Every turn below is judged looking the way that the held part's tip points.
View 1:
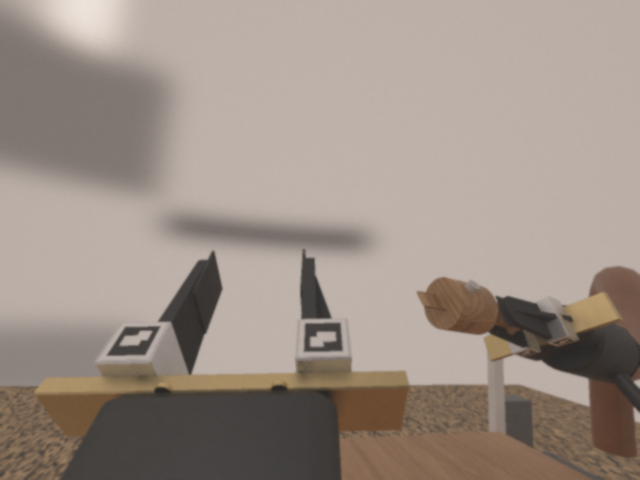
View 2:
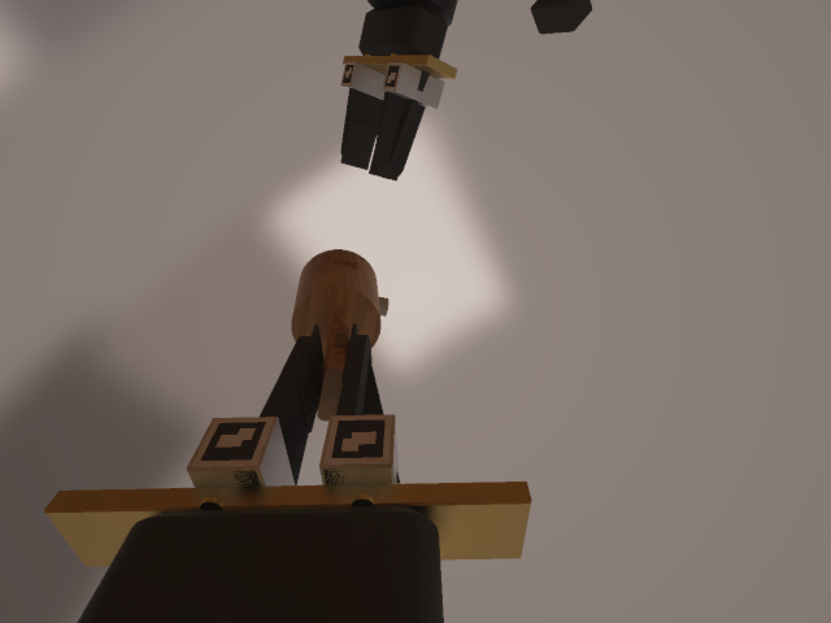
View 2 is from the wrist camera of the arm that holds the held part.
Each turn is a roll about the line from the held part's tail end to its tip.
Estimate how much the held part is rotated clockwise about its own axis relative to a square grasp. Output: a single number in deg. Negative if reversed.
+15.9
